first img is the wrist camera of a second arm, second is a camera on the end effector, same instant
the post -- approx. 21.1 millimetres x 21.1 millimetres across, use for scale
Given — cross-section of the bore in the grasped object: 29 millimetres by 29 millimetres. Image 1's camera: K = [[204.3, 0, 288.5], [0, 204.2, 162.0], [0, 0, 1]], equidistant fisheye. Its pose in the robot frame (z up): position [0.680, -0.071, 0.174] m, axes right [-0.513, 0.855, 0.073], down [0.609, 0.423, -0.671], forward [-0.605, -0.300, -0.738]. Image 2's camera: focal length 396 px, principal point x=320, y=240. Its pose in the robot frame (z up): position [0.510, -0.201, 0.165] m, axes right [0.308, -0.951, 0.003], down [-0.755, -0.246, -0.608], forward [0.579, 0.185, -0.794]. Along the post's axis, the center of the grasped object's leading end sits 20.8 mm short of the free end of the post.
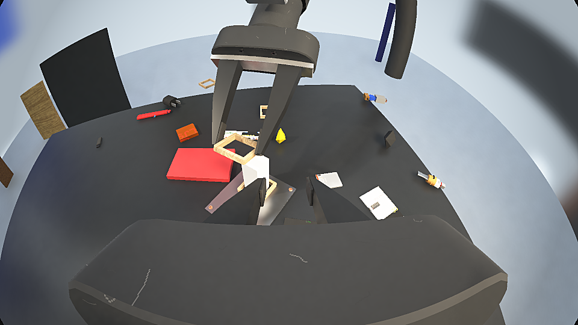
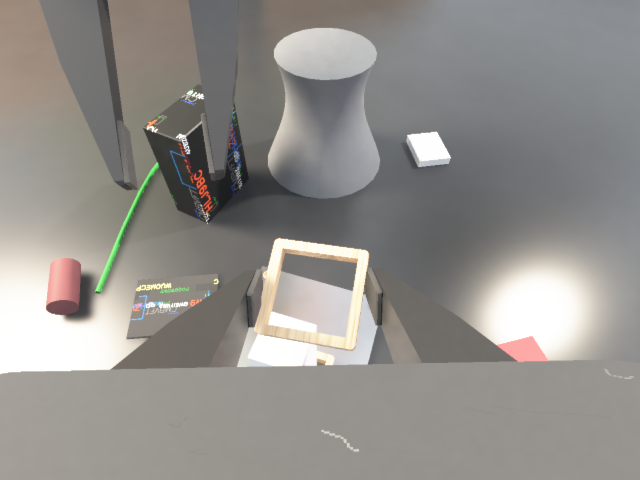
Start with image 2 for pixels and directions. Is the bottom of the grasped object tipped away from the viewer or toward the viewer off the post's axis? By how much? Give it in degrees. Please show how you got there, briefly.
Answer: If it were straight, the grasped object would be seen about 30° from end-on
It's seen about 16° from end-on
Its top leans 30 - 16 = 14° toward the viewer, so its bottom points away from the viewer
Answer: Away, 14 degrees

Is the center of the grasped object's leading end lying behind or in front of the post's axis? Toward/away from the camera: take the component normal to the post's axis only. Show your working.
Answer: Image 2: bottom at x=314, y=294, post at x=282, y=340
Image 1: bottom at x=238, y=149, post at x=254, y=160
Let g be the gap along the axis, d the offset away from image 2's camera, and s the offset to the right in image 2
s ≈ 13.6 mm
In image 2 it looks 14.3 mm out along the axis: 0.4 g + 0.91 d - 0.09 s = 14.3
In image 1 it looks 11.3 mm out along the axis: 0.68 g - 0.7 d + 0.2 s = 11.3
Solving: g = 20.8 mm, d = 7.9 mm
Answer: Behind

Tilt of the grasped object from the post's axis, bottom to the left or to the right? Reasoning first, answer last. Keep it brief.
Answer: Bottom at x=314, y=294
10 mm back along its center line: x=310, y=287
If it were straight, that would be at x=313, y=280
The difference has a component of 3.8 px to the left
At about 2.84 px/mm, that's 3.8 / 2.84 = 1.3 mm
Its top leans asin(1.3 / 10) = 7° that way, so its bottom points to the right
Answer: Right

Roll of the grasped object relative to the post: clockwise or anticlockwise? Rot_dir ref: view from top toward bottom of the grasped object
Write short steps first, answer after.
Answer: Across its bottom, its midline runs from x=267, y=286 to x=362, y=301
Matched to the post, that would run from x=269, y=281 to x=361, y=307
So it's rolled about 7° anticlockwise
Answer: Anticlockwise

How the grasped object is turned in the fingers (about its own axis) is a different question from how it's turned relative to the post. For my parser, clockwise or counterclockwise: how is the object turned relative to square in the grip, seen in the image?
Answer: clockwise

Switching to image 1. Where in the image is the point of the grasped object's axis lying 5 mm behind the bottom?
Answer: x=239, y=145

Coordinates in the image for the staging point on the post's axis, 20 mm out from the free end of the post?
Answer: x=254, y=146

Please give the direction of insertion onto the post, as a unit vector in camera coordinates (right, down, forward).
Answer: [-0.07, 0.67, 0.74]

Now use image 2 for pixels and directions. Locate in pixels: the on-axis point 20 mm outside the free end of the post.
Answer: x=279, y=318

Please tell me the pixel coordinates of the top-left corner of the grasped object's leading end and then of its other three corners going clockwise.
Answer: x=278, y=243, x=369, y=255, x=354, y=352, x=256, y=334

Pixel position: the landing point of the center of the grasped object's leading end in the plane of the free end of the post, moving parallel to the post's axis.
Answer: x=314, y=319

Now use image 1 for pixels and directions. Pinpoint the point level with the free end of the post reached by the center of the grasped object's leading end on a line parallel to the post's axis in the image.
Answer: x=240, y=164

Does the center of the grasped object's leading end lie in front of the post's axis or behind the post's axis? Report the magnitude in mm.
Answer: In front, 3.1 mm
